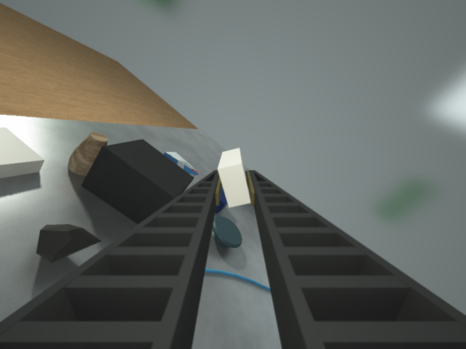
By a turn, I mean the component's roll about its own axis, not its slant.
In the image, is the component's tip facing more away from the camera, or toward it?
away
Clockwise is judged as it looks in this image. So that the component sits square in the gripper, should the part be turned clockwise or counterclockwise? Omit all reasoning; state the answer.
clockwise
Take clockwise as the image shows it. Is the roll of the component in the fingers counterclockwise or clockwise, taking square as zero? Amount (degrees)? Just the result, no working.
14 degrees counterclockwise
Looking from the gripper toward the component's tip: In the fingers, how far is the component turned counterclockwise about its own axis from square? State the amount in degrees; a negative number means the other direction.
14
